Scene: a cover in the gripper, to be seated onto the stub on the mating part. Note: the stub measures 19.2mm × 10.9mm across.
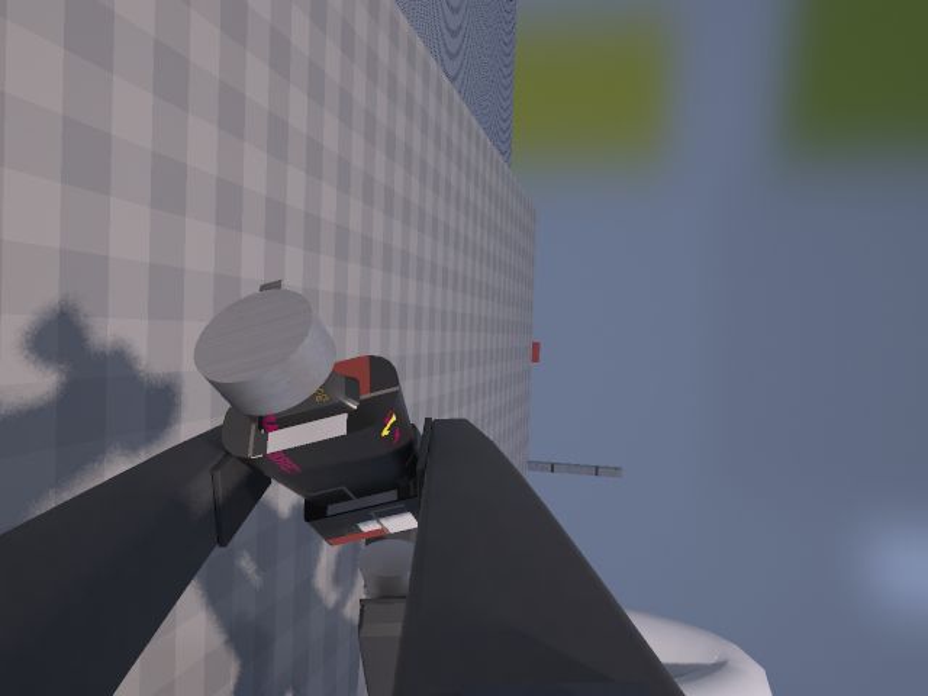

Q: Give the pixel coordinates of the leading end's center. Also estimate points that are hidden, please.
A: (382, 498)

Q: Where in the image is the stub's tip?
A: (390, 557)

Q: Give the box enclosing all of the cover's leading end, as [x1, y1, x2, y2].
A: [328, 451, 439, 547]

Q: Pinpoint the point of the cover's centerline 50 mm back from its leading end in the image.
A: (293, 385)

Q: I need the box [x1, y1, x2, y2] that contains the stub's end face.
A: [357, 539, 423, 576]

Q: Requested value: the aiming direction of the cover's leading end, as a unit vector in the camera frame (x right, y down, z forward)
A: [0.26, 0.61, 0.75]

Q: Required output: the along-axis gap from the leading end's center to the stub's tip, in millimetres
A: 31 mm

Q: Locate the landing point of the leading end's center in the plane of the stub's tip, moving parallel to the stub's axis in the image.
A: (393, 548)

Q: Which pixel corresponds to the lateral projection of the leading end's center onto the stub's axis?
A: (379, 508)

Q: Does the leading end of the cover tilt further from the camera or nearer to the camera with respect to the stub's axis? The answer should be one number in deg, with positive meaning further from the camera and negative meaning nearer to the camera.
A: -4

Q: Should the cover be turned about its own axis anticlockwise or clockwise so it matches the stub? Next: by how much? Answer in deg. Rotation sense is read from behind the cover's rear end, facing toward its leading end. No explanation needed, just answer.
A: clockwise, 5 degrees

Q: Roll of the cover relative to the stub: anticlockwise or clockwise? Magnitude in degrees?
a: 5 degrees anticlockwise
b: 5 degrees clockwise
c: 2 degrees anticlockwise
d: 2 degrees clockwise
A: a

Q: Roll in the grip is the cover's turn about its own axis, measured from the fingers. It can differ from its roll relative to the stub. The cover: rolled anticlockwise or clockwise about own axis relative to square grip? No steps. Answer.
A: anticlockwise

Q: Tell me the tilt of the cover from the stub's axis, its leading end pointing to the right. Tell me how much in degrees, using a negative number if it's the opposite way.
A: 14

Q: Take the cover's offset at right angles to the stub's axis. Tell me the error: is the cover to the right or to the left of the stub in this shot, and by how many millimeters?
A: To the right, 1 millimeter

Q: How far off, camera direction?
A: 3 mm too far from the camera.

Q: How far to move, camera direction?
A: 3 mm toward the camera.

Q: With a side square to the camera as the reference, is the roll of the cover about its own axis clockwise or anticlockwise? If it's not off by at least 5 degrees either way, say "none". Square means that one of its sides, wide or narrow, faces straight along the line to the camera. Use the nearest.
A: clockwise
